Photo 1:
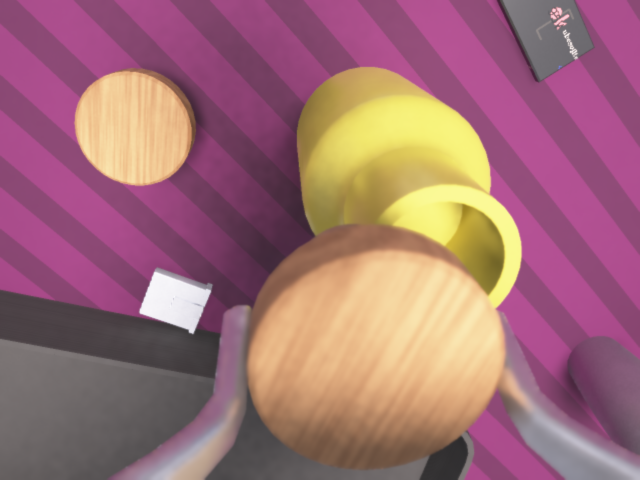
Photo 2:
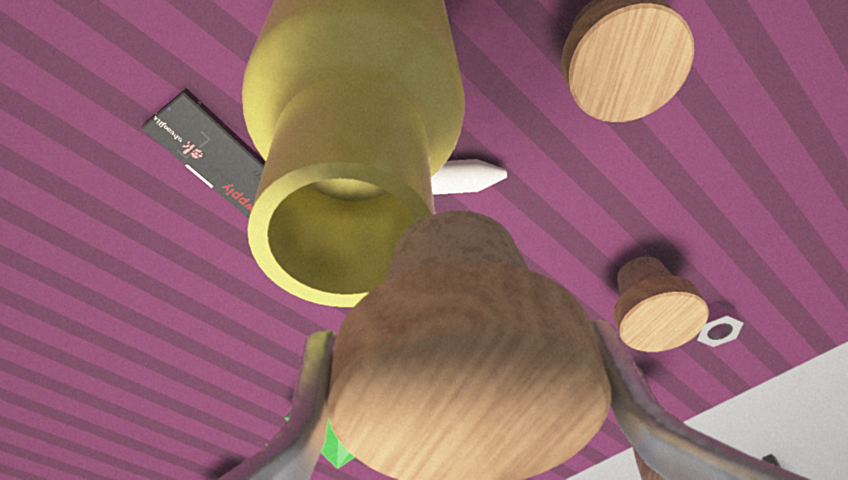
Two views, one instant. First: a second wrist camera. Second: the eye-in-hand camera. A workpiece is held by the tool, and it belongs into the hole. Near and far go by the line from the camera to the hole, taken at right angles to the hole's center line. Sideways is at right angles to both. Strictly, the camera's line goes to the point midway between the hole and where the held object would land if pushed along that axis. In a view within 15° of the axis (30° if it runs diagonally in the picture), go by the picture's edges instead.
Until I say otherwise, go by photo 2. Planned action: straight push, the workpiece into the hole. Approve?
Not yet. Shift the workpiece 19.1 mm left. Then slide it straight in.
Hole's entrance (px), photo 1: (440, 263)
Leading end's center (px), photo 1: (349, 275)
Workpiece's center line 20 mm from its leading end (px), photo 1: (366, 330)
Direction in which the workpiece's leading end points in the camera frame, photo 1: [-0.09, -0.38, 0.92]
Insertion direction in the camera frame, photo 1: [-0.06, -0.38, 0.92]
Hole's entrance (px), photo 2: (344, 241)
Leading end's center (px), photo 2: (454, 259)
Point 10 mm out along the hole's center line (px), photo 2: (340, 280)
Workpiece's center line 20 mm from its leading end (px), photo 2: (463, 351)
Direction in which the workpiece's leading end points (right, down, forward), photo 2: [-0.02, -0.64, 0.77]
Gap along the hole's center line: 5.9 mm
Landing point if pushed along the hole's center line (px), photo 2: (452, 237)
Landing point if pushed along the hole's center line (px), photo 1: (346, 262)
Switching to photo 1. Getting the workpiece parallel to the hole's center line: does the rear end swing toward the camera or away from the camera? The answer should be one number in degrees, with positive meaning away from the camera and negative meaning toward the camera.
-1
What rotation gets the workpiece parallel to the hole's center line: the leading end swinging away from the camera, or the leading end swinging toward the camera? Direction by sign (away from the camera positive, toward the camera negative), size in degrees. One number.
1
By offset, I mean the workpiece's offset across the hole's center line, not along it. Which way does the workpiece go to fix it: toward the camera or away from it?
Away from the camera, 8.3 mm.
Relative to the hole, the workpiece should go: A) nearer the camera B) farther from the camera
B
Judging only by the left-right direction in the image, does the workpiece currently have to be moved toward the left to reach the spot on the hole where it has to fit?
No
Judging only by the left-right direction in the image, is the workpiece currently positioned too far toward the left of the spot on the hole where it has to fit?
Yes
